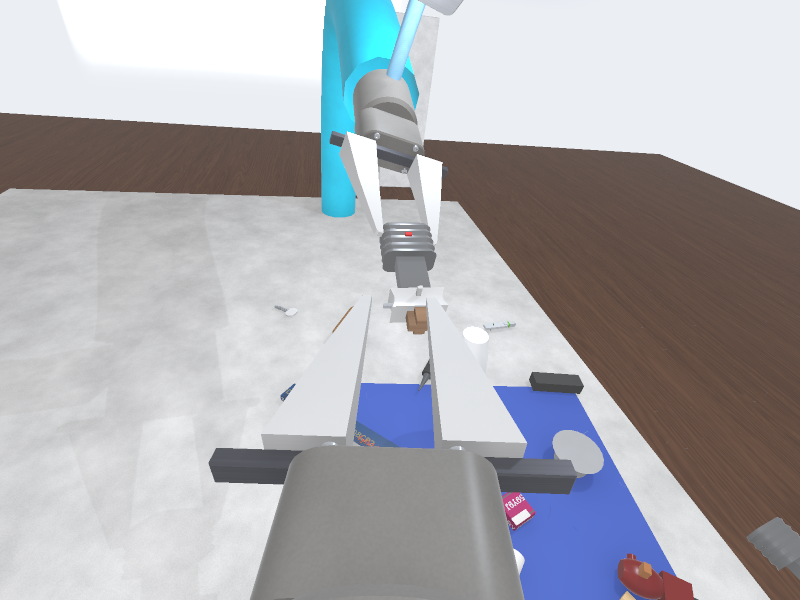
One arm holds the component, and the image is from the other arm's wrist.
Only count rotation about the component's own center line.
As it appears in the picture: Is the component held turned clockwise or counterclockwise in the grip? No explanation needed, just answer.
counterclockwise

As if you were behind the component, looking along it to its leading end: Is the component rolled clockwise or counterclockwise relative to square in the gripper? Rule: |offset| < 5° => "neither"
clockwise

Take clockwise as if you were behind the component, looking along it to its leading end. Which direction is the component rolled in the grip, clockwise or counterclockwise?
clockwise

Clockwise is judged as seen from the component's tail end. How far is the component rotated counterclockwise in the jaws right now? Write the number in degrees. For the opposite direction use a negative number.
-16
